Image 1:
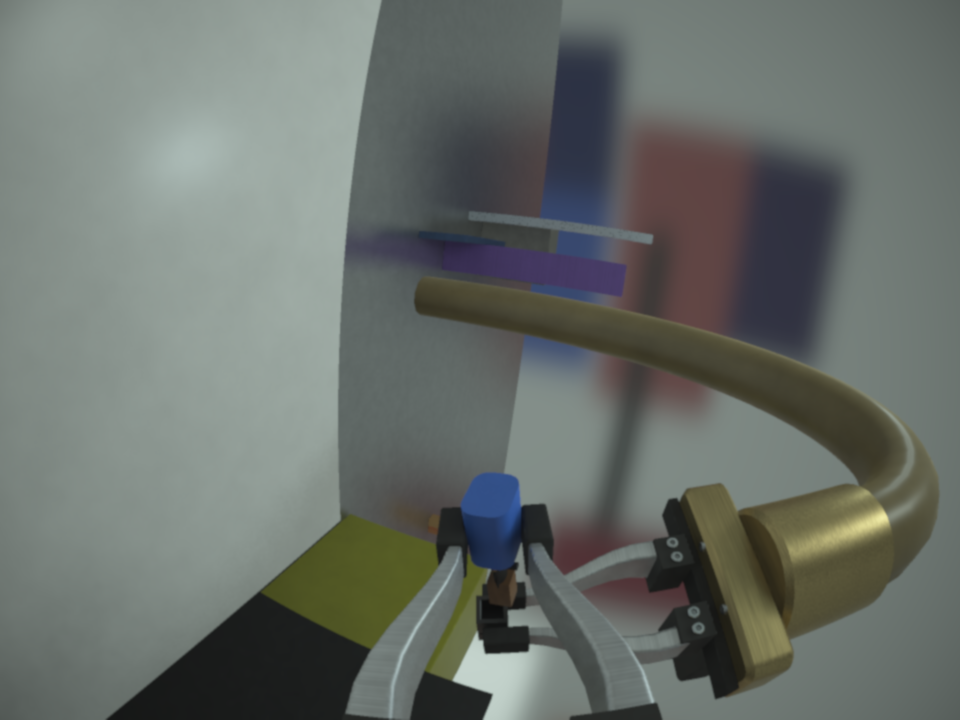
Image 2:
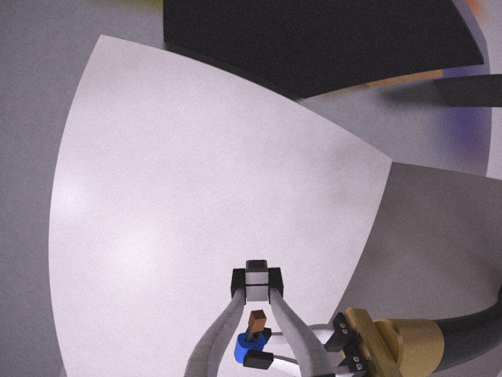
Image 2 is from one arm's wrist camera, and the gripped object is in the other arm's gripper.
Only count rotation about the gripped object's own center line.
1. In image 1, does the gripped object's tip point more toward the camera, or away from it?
away

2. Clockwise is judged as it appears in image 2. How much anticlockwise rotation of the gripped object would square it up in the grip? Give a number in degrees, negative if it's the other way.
-18

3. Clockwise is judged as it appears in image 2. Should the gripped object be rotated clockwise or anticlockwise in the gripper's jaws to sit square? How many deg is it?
18° clockwise

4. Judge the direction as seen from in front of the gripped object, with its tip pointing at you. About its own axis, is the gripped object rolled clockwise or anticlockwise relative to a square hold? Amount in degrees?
18° anticlockwise
